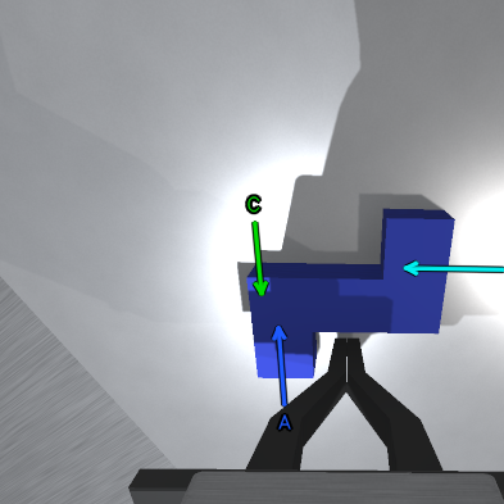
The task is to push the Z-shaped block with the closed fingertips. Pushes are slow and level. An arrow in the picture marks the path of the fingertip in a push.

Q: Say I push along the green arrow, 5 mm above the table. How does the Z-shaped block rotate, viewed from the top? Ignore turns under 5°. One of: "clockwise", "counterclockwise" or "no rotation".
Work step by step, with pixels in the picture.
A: The push goes from (254, 223) to (261, 293).
In the picture, it goes mostly down.
The center of mass is at (346, 297).
The push's line passes left of the center of mass.
Pushing down, left of the center of mass, turns it counterclockwise.
Answer: counterclockwise
